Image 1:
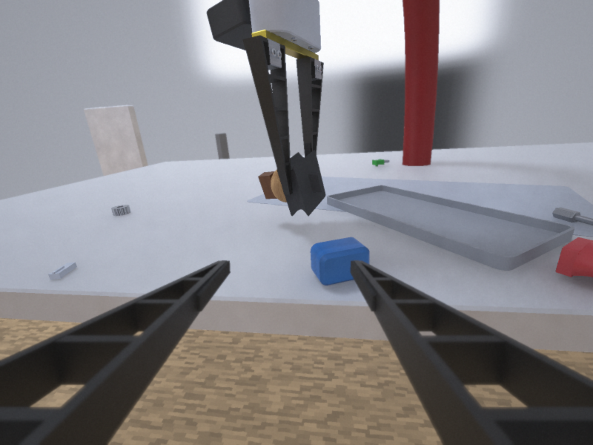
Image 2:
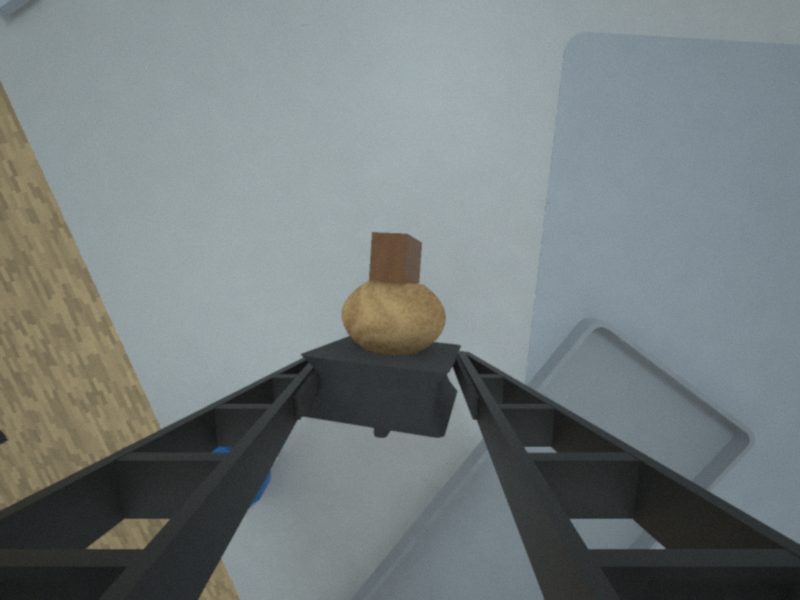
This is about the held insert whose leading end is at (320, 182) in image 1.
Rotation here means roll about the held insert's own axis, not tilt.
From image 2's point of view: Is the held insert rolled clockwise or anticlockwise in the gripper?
Clockwise
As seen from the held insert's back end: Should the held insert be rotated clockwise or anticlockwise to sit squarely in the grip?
Anticlockwise
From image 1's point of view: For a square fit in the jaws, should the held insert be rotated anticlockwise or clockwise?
Clockwise
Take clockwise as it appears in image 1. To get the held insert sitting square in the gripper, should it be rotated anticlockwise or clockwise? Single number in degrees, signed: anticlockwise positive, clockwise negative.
-12.7
